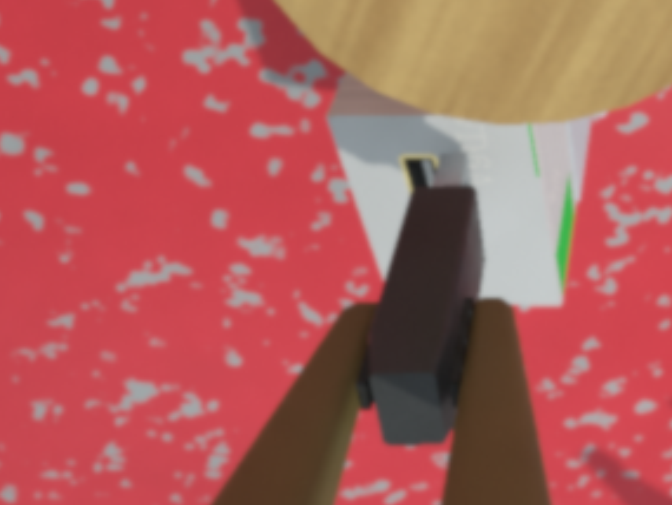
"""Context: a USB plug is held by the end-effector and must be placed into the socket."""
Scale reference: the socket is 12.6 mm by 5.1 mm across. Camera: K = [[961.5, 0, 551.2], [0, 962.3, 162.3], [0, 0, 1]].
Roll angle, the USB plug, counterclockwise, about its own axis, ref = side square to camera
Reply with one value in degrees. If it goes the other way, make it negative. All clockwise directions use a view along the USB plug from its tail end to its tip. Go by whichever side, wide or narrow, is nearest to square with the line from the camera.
17
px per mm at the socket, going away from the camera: 4.1
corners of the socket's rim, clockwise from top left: [402, 157], [432, 157], [447, 211], [418, 211]
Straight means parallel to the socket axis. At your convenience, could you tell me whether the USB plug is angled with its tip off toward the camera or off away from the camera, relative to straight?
Away
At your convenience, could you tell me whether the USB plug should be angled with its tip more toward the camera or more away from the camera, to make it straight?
Toward
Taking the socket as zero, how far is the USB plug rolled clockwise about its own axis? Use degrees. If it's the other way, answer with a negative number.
2
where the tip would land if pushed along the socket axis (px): [461, 171]
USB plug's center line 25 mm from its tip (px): [437, 277]
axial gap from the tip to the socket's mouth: 2.9 mm
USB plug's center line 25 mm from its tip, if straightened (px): [425, 304]
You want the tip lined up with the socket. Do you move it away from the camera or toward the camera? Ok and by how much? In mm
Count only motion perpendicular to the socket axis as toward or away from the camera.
5.5 mm away
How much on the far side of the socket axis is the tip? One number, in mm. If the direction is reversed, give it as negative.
-5.5
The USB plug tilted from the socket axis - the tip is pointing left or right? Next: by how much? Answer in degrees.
1 degree left
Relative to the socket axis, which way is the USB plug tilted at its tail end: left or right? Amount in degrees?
1 degree right
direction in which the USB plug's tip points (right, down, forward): [0.03, -0.50, 0.86]
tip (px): [458, 183]
